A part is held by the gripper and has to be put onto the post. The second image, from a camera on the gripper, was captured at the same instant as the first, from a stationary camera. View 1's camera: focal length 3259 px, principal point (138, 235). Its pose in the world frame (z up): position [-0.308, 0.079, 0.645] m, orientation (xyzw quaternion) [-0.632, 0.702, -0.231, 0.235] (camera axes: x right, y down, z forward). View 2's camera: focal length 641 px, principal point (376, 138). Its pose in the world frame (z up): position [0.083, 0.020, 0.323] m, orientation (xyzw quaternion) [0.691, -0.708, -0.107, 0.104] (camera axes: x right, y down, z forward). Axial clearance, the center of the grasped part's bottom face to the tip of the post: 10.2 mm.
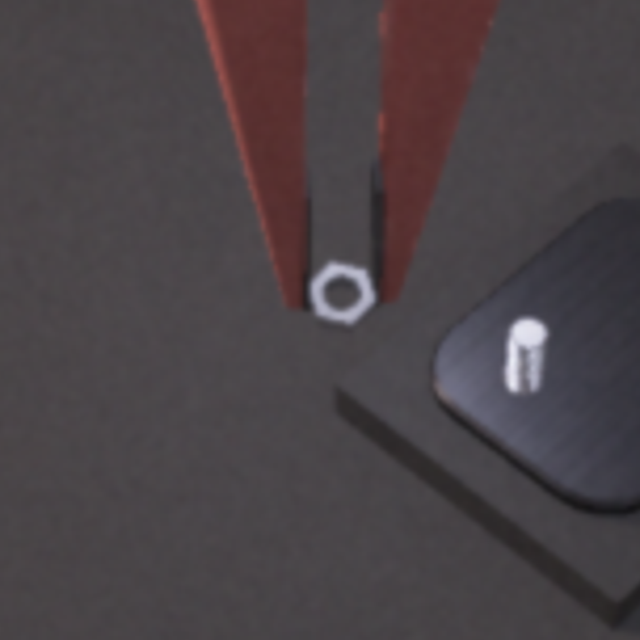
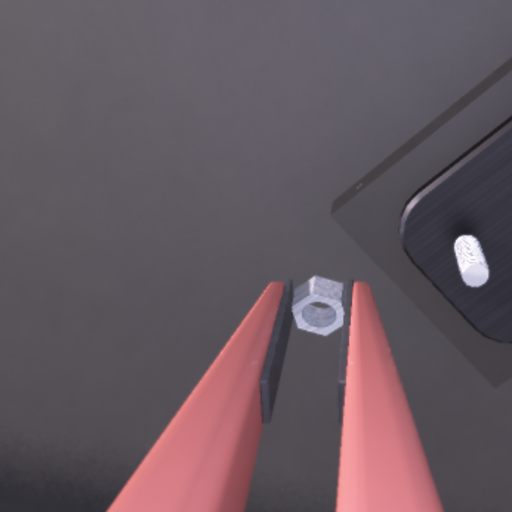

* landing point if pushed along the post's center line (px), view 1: (341, 342)
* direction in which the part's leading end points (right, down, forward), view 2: [0.04, -0.50, 0.86]
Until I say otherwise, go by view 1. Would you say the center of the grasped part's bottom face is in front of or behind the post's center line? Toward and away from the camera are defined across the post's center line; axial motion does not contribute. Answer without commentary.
in front
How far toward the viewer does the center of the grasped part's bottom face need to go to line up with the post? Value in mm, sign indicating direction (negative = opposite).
-4.1
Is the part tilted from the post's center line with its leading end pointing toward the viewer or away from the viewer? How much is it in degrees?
away, 13 deg
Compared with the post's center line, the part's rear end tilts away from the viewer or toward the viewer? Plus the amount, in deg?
toward, 13 deg
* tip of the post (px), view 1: (528, 333)
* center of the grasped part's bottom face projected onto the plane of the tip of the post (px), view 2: (326, 270)
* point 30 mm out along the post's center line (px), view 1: (538, 222)
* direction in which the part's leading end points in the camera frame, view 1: [0.06, 0.43, 0.90]
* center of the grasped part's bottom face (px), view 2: (322, 295)
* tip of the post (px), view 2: (475, 275)
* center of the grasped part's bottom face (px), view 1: (341, 305)
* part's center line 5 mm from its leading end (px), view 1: (341, 293)
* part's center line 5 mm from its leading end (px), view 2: (319, 314)
